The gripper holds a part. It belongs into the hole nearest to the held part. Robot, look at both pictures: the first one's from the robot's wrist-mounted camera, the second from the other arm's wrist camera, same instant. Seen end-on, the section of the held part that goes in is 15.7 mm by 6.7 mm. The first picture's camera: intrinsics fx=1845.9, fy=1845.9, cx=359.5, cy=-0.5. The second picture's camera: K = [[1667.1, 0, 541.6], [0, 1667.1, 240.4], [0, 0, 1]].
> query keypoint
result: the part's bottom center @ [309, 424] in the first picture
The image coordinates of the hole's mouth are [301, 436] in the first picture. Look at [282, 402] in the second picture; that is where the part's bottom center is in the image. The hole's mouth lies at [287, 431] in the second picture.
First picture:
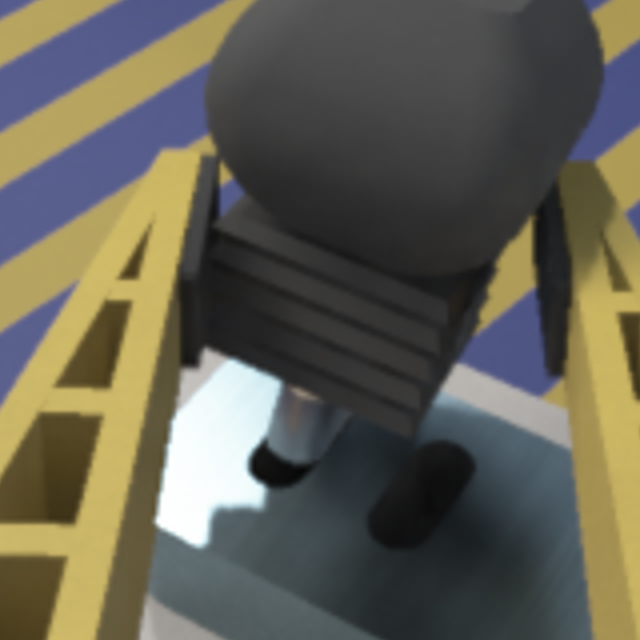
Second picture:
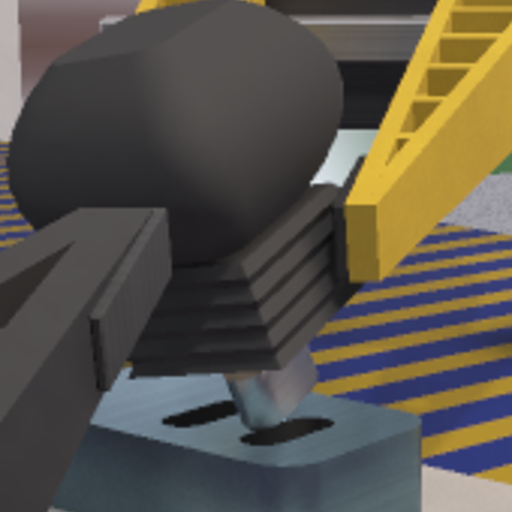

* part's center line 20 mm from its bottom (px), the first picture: [356, 270]
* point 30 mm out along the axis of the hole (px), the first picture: [294, 236]
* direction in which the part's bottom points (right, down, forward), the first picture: [-0.26, 0.89, 0.36]
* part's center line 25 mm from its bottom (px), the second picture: [224, 246]
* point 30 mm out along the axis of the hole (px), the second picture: [284, 222]
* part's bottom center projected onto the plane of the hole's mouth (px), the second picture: [282, 427]
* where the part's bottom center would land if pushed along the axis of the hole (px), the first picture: [310, 447]
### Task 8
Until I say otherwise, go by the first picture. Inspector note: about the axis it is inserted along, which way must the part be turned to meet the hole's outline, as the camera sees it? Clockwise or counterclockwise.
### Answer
clockwise
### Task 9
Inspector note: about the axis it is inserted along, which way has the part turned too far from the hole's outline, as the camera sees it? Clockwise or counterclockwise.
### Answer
counterclockwise
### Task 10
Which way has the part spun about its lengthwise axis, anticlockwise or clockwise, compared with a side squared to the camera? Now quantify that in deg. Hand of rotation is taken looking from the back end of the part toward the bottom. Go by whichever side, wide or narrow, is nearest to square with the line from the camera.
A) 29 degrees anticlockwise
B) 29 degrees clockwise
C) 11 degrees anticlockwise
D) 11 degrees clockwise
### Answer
D
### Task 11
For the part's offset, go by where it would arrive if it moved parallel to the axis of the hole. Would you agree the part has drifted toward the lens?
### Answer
Yes
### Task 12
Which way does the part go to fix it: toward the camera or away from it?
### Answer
Away from the camera, 1.6 mm.
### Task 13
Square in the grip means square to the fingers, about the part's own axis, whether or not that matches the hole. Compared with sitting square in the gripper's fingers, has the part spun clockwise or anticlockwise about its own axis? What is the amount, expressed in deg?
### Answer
clockwise, 18 degrees
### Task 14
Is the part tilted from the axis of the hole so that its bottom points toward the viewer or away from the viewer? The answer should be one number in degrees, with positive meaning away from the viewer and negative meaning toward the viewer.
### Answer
-13
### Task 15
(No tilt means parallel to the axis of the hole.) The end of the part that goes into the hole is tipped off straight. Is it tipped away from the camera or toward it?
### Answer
toward
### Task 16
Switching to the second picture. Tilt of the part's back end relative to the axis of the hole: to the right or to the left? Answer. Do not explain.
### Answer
left
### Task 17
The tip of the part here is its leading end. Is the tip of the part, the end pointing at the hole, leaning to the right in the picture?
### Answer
Yes
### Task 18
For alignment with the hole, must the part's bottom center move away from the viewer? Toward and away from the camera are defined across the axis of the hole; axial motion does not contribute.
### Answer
no
